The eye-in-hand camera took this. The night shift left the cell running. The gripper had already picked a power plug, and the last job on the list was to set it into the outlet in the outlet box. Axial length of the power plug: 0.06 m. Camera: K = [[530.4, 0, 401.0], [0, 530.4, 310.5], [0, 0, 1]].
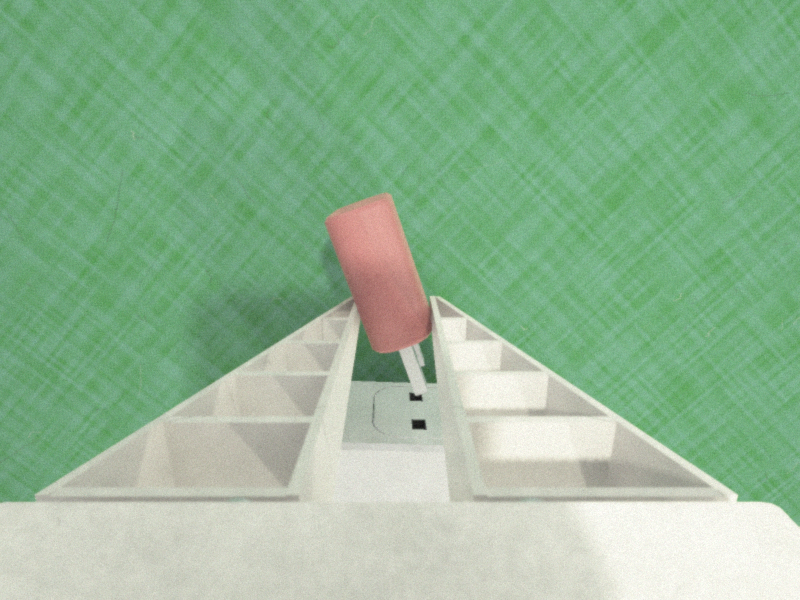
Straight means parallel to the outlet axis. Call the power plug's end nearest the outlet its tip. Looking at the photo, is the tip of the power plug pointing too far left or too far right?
It's pointing too far right.
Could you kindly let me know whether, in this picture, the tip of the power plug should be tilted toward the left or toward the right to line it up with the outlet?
The tip should be tilted toward the left.
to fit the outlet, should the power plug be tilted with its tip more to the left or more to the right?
left
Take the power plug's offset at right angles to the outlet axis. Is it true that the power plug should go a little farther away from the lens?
Yes
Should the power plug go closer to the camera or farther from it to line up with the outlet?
Farther
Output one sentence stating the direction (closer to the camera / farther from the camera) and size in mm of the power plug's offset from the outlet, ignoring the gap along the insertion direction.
The power plug is 15.4 mm closer to the camera.
